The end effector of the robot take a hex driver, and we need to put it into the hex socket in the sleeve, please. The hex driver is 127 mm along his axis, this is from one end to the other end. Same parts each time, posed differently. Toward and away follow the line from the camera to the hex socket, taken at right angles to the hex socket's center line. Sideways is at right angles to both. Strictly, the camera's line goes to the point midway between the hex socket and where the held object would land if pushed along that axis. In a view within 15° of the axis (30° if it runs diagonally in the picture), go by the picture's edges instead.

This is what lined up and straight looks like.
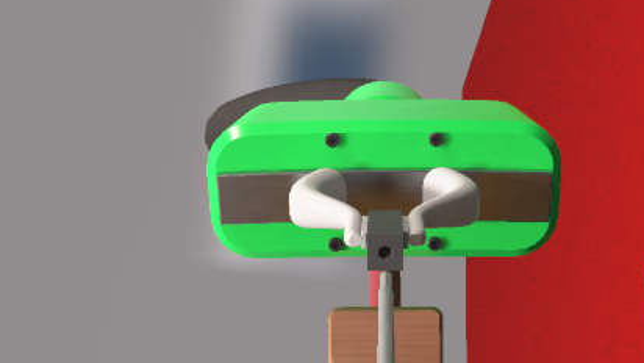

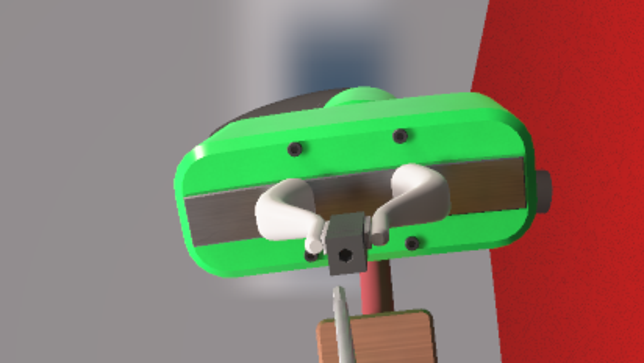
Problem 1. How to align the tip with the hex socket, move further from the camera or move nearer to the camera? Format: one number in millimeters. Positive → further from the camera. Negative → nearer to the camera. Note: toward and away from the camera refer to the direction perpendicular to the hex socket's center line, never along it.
-5.2

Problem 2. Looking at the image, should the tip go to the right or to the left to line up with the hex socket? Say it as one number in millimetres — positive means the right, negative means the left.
0.4
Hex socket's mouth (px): (345, 255)
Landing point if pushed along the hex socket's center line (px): (341, 274)

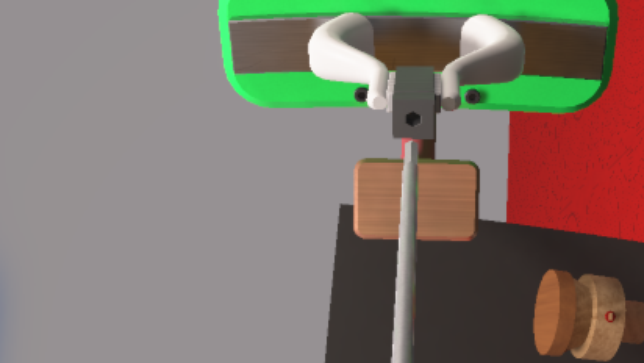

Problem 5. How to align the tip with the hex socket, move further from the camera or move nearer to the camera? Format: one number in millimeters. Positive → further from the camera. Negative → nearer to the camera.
-2.4
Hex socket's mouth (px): (413, 119)
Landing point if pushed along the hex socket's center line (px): (412, 128)

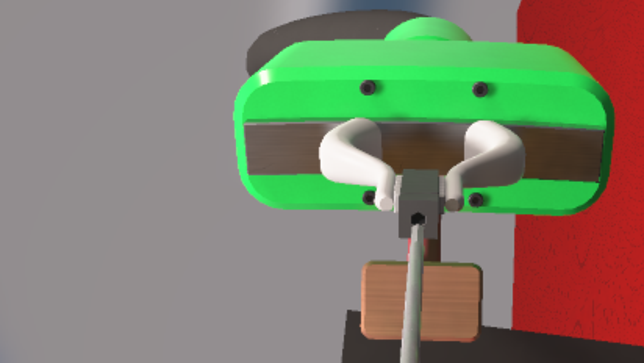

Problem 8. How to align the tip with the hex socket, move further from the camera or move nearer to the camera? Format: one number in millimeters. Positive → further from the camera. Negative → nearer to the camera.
0.0

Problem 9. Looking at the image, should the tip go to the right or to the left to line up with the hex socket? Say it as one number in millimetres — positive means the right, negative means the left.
-0.1
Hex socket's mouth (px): (418, 219)
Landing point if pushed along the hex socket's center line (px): (418, 219)

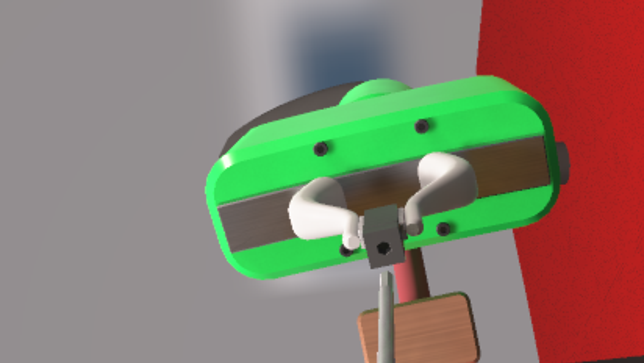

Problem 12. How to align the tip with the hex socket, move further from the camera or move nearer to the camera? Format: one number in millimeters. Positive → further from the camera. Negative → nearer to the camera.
-1.0

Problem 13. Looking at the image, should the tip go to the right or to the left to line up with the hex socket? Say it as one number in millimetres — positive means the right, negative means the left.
-0.5
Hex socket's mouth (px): (384, 248)
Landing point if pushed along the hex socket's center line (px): (386, 251)

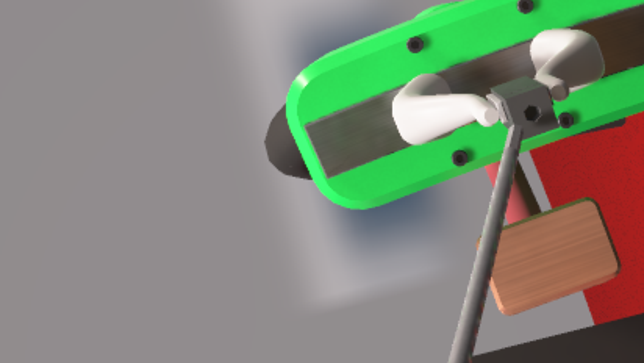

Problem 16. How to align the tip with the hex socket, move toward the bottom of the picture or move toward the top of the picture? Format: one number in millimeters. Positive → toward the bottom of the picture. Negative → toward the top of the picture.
-3.3

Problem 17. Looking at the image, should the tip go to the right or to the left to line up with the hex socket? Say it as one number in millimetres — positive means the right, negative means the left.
3.9
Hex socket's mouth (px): (532, 113)
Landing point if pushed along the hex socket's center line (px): (514, 127)

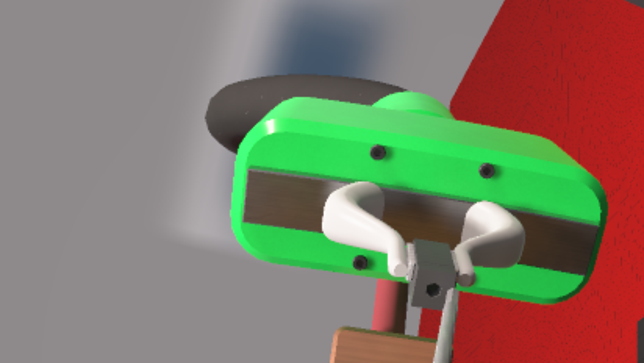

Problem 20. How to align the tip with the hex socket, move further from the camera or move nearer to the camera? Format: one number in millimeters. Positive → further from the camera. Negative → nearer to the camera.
-1.4

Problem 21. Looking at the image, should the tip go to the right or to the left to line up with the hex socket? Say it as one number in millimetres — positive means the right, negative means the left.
-4.4
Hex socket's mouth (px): (433, 290)
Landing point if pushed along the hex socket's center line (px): (452, 291)

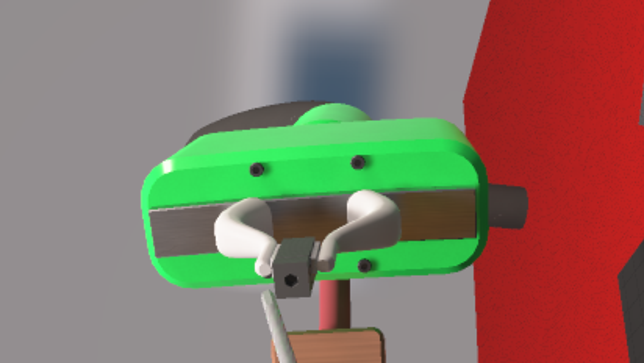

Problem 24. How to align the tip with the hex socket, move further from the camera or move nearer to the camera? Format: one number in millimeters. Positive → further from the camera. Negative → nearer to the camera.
2.4

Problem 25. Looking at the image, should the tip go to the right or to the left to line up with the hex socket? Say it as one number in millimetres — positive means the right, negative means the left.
4.3
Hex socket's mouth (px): (291, 280)
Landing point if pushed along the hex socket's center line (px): (279, 267)
